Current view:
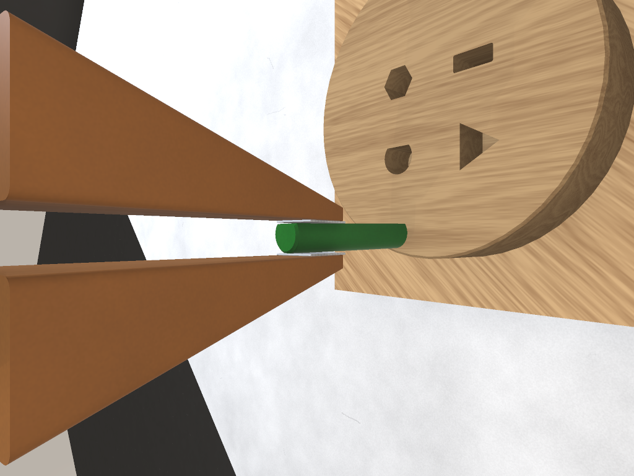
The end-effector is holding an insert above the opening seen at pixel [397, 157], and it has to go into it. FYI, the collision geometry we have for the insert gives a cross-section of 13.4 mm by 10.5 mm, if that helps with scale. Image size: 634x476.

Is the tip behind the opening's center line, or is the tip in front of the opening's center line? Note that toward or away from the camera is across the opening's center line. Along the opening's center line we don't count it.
in front

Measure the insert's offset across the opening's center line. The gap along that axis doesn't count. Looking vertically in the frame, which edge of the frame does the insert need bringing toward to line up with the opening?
The top edge

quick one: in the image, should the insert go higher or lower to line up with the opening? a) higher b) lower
a

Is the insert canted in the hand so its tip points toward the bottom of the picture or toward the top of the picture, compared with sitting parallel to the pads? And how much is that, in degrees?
1.1 degrees up
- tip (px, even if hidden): (396, 232)
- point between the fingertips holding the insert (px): (328, 238)
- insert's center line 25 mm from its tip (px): (355, 233)
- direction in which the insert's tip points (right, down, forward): [0.76, -0.02, 0.65]
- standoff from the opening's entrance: 3.8 mm
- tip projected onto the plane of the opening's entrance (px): (401, 232)
